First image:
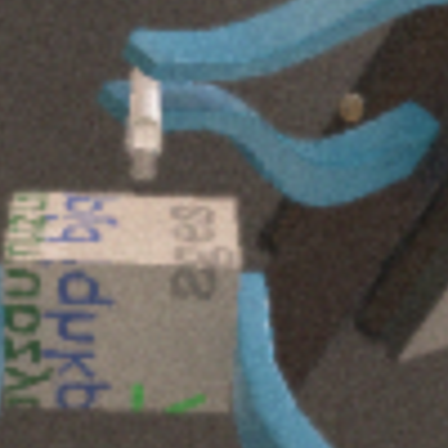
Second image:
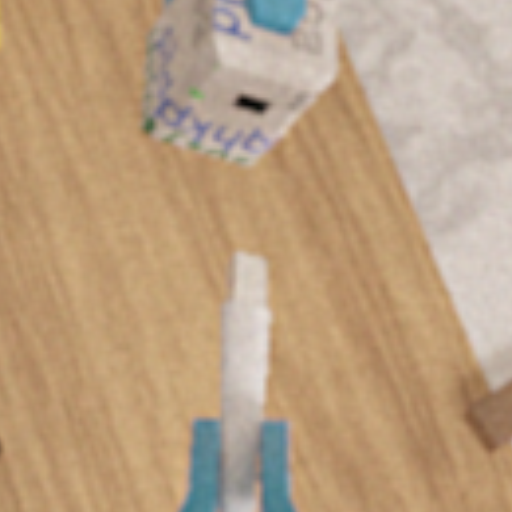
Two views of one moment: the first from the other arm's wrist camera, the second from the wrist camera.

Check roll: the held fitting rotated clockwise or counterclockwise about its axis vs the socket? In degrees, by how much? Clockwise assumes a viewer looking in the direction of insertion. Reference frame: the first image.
Can't tell exactly from this view: somewhere between 12° clockwise and 19° counterclockwise. I'd look again from closer, or from another side.
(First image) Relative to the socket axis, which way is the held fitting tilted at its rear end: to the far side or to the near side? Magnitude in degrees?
0°
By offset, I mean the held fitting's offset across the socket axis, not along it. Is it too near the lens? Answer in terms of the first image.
Yes
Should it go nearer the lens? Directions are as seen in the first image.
No
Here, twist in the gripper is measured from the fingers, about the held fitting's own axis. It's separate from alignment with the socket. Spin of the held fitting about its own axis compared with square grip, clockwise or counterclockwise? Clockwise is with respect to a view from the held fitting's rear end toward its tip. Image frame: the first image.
Clockwise
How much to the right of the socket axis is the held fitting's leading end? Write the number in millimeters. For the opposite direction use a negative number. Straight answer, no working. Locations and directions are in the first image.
-1
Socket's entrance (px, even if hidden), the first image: (156, 254)
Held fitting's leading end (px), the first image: (144, 164)
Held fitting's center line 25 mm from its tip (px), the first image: (145, 80)
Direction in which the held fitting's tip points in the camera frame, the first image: [-0.01, 0.51, -0.86]
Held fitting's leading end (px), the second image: (247, 260)
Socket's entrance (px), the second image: (252, 104)
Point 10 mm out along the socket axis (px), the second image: (249, 177)
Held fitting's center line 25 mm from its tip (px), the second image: (238, 460)
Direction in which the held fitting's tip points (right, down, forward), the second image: [0.04, -0.94, 0.34]
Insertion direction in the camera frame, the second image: [0.04, -0.94, 0.33]
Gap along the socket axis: 20 mm
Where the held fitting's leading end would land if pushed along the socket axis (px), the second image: (252, 112)
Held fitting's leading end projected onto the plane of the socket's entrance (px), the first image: (142, 246)
